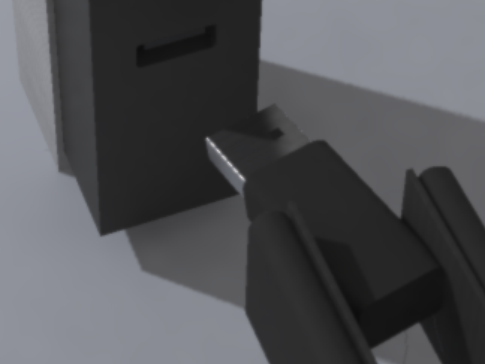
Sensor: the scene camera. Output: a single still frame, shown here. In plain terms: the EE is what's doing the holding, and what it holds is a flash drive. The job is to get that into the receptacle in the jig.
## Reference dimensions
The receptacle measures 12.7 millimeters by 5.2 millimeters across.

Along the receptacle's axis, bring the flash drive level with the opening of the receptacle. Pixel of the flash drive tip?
[206, 60]
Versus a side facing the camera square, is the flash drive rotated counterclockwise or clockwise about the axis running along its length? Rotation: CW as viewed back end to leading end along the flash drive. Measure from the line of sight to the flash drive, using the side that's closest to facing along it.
clockwise
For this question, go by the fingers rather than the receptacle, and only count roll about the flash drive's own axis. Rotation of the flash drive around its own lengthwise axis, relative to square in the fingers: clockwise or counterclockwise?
counterclockwise
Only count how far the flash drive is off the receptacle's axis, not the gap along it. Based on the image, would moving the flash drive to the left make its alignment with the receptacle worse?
No
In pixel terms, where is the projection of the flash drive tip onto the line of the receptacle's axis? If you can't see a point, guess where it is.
[211, 116]
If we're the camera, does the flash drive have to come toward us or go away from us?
toward us
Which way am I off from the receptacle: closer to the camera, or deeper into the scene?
Deeper into the scene.
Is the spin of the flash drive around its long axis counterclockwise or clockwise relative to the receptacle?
counterclockwise
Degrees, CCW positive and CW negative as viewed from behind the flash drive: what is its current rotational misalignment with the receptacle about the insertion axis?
4°
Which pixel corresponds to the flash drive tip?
[241, 130]
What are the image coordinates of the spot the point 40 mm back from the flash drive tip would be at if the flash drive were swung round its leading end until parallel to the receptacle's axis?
[352, 349]
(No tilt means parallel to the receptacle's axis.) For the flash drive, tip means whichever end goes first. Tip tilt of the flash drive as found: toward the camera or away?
As found, the tip is tilted 6° away from the camera.
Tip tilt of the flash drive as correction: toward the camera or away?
As correction, the tip should be tilted 6° toward the camera.
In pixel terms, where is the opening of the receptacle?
[176, 46]
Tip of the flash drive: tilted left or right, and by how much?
Left by 12°
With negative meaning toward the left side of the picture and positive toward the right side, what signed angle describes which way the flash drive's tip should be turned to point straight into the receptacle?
+12°
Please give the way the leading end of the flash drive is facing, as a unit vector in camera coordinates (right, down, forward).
[-0.51, -0.54, 0.67]
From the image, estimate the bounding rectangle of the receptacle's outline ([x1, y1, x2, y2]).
[136, 23, 216, 68]
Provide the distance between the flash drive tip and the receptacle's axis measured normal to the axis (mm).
7 mm
